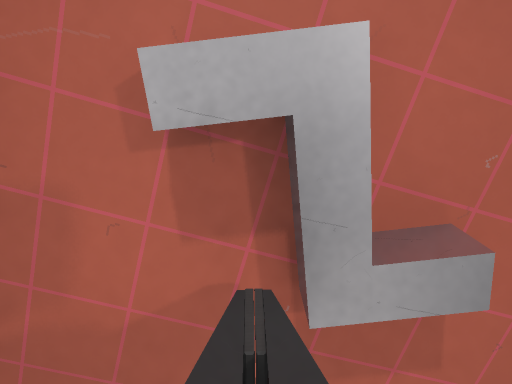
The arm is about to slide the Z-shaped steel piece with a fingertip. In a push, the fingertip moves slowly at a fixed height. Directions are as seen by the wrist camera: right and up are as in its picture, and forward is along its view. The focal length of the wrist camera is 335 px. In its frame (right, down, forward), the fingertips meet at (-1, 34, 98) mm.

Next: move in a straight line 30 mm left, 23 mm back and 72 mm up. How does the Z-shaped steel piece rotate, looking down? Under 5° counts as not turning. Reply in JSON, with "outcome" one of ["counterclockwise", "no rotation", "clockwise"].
{"outcome": "clockwise"}

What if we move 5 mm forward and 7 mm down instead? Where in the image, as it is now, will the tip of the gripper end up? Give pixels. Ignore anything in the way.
(254, 323)

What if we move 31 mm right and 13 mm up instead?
(359, 263)

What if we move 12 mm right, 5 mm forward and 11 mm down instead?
(292, 337)
